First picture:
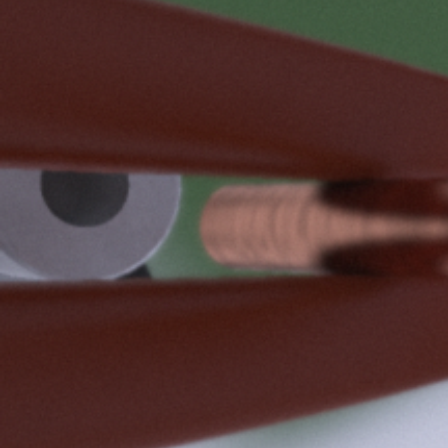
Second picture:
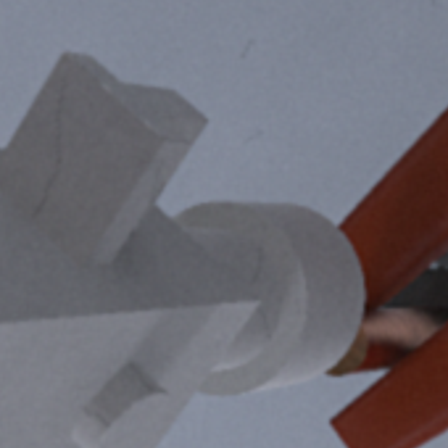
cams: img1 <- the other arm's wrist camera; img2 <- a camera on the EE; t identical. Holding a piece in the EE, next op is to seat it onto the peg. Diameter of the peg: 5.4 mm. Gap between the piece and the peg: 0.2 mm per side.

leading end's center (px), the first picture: (85, 184)
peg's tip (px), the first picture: (239, 226)
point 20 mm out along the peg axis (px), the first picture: (88, 224)
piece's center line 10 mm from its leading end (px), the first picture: (30, 184)
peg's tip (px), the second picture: (335, 343)
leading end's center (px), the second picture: (281, 293)
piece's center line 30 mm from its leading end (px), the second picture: (47, 313)
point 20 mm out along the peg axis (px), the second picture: (232, 353)
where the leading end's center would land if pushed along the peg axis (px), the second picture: (346, 292)
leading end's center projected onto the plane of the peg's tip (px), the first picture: (190, 180)

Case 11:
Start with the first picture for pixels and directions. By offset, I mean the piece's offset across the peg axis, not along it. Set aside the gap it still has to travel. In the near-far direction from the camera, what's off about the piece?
It's too near the camera.

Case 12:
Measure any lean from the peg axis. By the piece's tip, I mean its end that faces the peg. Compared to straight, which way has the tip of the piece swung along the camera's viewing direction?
Toward the camera

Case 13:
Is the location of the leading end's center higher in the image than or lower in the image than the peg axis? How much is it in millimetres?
higher, 3 mm

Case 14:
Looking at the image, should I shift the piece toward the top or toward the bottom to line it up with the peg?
Shift it toward the bottom of the image.
